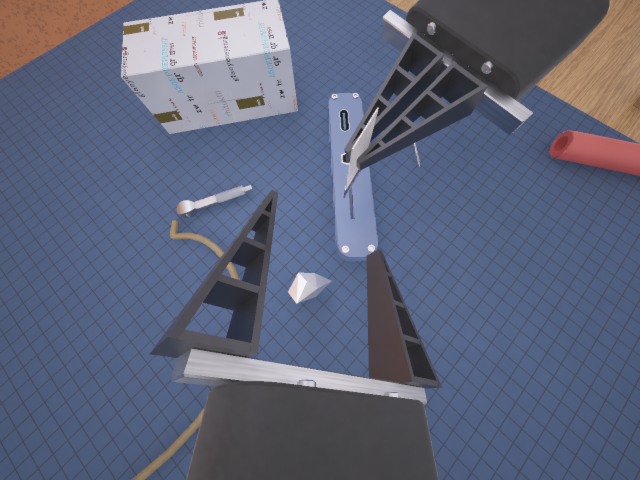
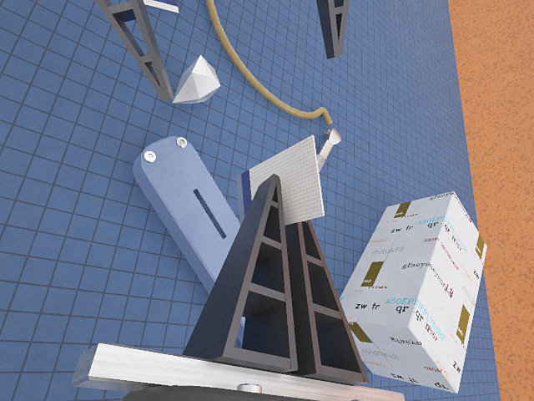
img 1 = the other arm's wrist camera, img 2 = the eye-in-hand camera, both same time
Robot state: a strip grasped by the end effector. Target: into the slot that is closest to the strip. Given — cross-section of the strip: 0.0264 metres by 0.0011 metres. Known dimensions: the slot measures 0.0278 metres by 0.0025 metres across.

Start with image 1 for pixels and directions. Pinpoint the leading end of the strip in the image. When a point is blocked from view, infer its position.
(353, 181)
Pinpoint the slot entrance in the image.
(351, 201)
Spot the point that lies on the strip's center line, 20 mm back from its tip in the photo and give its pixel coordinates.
(357, 163)
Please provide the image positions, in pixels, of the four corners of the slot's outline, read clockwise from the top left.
(348, 184), (351, 184), (354, 218), (350, 218)
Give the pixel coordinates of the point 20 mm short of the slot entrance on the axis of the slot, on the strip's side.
(354, 187)
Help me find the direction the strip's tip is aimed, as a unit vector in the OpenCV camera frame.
[0.02, 0.29, 0.96]
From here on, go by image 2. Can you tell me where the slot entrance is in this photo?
(210, 214)
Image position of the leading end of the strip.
(239, 205)
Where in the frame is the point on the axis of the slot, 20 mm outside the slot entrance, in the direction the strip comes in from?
(230, 205)
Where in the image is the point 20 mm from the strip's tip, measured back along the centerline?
(267, 194)
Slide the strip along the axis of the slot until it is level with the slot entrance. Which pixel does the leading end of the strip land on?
(213, 216)
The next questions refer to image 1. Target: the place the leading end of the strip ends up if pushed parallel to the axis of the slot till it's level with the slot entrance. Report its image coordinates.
(349, 199)
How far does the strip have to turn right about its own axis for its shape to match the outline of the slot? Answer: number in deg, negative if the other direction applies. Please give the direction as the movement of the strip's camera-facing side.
32
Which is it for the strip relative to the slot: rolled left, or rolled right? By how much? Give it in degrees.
left, 32°
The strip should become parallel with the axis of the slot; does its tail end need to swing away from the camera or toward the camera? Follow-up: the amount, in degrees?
0°
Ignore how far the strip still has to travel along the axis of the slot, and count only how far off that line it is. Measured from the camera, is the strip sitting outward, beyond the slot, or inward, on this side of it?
Outward
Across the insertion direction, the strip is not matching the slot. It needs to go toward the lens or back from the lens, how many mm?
Toward the lens, 2 mm.
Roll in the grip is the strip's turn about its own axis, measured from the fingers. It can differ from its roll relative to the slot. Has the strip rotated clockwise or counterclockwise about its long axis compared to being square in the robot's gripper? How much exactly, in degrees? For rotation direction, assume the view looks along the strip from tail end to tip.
counterclockwise, 21°
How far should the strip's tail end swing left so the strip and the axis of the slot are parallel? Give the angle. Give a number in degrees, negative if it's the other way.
0
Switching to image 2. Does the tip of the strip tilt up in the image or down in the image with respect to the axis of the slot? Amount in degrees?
0°
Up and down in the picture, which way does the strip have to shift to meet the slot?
Up
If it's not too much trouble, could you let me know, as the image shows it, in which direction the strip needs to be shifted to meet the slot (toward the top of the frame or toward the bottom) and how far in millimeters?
Toward the top of the frame, 2 mm
